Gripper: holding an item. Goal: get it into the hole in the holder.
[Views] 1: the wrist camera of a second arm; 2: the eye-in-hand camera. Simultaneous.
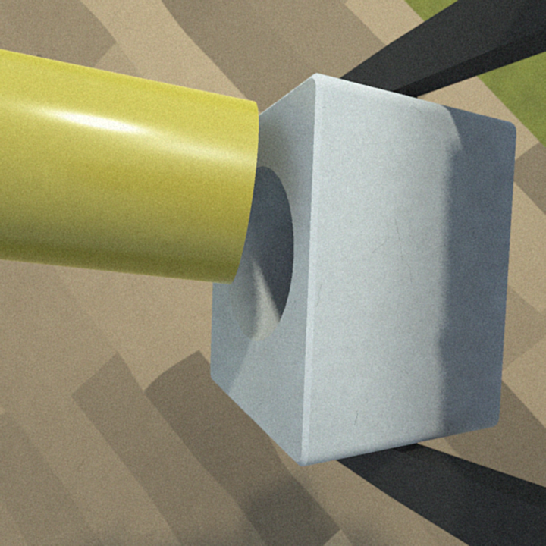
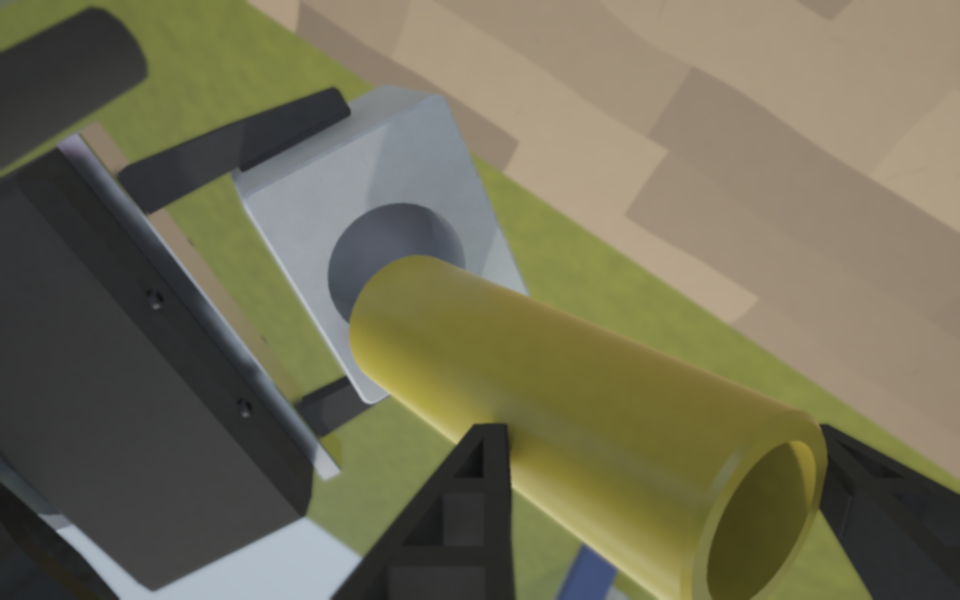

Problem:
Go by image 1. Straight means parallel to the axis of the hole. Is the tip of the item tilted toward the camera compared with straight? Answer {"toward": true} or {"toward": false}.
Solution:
{"toward": true}

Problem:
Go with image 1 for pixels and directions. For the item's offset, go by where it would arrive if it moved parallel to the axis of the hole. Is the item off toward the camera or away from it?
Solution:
toward

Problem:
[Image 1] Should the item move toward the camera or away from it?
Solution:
away

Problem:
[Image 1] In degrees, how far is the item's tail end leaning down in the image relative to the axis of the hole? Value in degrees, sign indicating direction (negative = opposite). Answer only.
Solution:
-4.1

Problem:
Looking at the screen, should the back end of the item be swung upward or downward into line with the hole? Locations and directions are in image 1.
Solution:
downward
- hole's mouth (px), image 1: (253, 254)
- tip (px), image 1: (239, 196)
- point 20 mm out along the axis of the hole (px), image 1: (143, 250)
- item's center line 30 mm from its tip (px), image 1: (55, 167)
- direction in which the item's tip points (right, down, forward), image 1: [0.97, 0.11, 0.22]
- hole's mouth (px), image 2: (399, 273)
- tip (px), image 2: (411, 322)
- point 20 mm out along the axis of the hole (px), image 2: (426, 301)
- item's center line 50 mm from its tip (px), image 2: (560, 407)
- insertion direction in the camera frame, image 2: [-0.38, -0.32, 0.87]
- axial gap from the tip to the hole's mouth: 4.4 mm
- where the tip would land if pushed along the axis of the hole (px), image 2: (406, 315)
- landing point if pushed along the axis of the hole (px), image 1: (262, 198)
